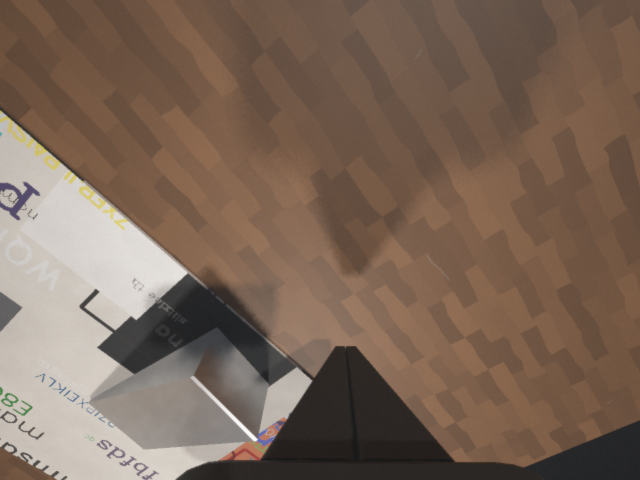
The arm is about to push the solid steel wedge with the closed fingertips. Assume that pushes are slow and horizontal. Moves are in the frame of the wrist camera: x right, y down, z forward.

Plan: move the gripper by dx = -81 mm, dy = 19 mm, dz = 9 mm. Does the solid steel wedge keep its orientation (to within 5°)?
No
